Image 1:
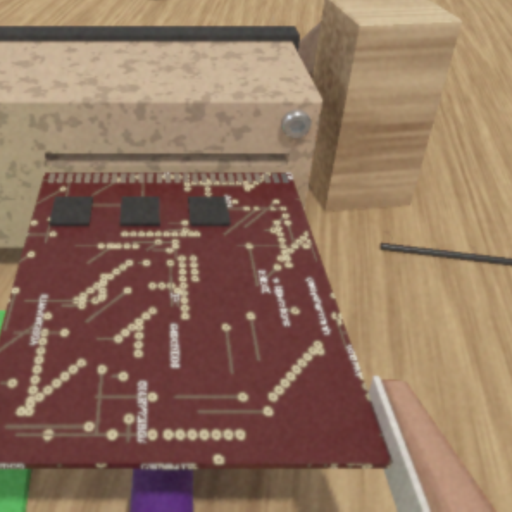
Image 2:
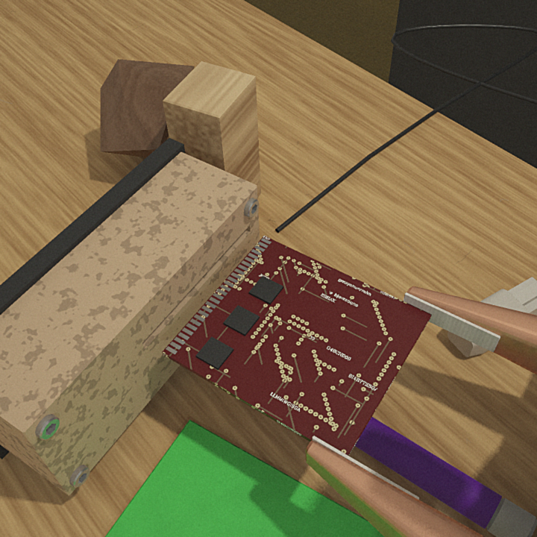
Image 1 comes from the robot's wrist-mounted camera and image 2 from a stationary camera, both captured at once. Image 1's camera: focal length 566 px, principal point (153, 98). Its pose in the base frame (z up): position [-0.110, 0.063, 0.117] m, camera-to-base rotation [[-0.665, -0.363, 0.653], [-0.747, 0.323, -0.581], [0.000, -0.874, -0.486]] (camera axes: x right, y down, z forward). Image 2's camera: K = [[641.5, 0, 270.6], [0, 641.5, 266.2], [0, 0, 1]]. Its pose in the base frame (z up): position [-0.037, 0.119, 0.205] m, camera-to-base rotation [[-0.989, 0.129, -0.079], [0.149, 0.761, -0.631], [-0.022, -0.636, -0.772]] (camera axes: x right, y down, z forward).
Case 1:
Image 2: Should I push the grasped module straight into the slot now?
Yes. It's lined up and straight, so guide it straight in.
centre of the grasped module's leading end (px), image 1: (167, 174)
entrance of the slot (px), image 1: (166, 159)
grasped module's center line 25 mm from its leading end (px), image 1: (170, 254)
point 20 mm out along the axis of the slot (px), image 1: (168, 215)
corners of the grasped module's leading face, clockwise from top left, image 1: (48, 171), (287, 171), (286, 177), (48, 177)
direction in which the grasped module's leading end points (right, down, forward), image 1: [0.00, -0.49, 0.87]
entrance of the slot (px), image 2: (200, 283)
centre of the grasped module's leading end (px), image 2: (216, 290)
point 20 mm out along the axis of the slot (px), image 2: (250, 309)
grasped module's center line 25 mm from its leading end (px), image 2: (281, 324)
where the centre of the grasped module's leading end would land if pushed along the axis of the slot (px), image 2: (200, 282)
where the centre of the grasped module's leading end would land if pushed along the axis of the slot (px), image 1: (167, 158)
